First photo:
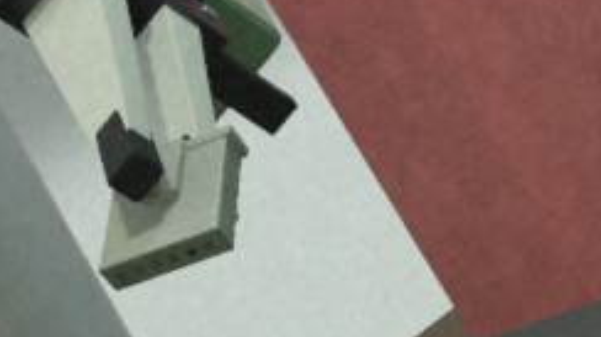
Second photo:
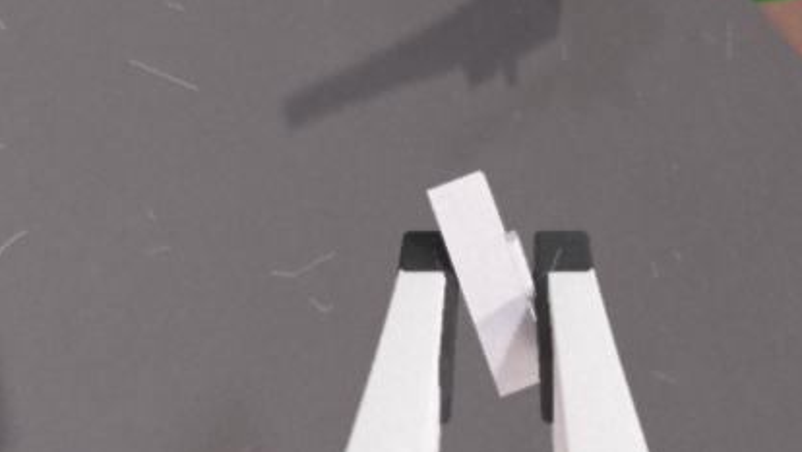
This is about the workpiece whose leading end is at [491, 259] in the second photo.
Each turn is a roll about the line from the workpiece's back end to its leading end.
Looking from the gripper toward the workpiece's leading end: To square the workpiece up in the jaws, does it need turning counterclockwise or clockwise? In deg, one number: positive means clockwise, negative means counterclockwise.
20
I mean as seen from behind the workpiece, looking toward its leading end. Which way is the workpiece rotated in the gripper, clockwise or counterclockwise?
counterclockwise
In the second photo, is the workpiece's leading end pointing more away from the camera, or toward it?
away
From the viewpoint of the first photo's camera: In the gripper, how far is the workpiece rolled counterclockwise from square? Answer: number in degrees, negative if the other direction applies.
-20
